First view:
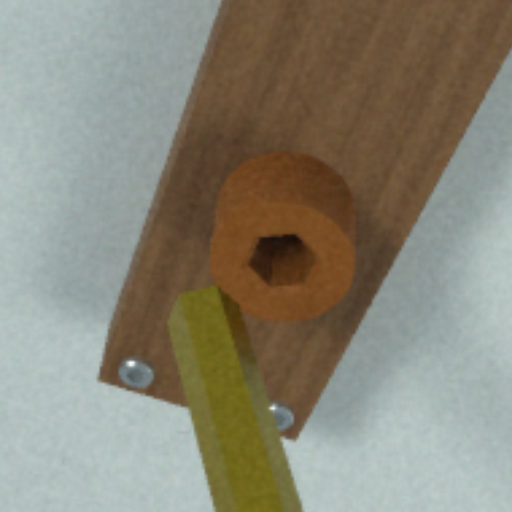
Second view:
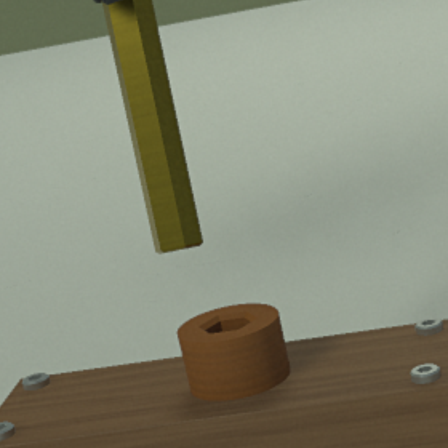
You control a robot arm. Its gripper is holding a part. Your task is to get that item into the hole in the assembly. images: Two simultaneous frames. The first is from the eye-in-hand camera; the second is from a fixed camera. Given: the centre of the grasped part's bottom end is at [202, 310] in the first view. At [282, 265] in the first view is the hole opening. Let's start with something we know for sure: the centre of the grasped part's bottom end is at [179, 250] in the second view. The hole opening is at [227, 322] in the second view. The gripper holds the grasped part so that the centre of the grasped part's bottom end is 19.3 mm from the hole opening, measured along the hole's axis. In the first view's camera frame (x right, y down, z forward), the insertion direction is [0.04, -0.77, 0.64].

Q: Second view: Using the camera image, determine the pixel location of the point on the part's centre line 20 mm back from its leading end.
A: [157, 144]
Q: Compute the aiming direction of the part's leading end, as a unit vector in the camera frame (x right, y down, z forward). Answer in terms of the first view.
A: [-0.23, -0.78, 0.58]
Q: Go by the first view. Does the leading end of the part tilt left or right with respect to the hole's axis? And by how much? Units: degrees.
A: 16.0 degrees left
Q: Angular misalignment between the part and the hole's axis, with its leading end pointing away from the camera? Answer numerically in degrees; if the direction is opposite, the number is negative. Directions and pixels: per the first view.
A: -1.0
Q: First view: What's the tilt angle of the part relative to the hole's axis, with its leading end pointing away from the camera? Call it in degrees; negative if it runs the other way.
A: -1.0
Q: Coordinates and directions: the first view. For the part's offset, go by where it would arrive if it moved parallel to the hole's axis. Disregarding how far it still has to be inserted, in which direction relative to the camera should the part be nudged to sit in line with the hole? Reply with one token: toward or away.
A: away
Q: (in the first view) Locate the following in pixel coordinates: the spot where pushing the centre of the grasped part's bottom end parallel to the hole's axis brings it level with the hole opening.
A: [215, 220]
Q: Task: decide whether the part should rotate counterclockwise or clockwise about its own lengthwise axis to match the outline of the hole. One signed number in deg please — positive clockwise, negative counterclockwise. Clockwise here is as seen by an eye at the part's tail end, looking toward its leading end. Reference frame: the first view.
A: -2.7
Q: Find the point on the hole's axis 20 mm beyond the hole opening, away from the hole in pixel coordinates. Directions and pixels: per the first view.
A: [274, 359]
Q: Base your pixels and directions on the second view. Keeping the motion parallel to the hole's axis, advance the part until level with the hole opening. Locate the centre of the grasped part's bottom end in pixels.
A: [202, 345]
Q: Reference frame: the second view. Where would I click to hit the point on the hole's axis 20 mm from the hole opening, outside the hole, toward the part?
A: [206, 226]
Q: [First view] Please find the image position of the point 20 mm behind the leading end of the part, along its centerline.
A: [234, 423]
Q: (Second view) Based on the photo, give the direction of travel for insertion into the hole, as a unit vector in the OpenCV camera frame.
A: [0.17, 0.92, 0.35]
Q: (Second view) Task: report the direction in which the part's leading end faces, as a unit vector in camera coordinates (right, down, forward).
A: [0.20, 0.98, 0.08]
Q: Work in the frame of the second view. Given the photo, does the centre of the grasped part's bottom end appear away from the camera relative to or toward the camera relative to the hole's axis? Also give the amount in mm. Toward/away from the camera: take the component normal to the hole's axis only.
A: 9.9 mm toward
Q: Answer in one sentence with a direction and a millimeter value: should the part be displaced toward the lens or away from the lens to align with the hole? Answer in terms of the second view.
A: It should be displaced 9.9 mm away from the lens.
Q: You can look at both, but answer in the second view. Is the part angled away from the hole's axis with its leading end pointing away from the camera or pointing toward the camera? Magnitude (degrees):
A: 16.0 degrees toward
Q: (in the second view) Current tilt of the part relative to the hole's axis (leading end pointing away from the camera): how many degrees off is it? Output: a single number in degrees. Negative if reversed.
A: -16.0
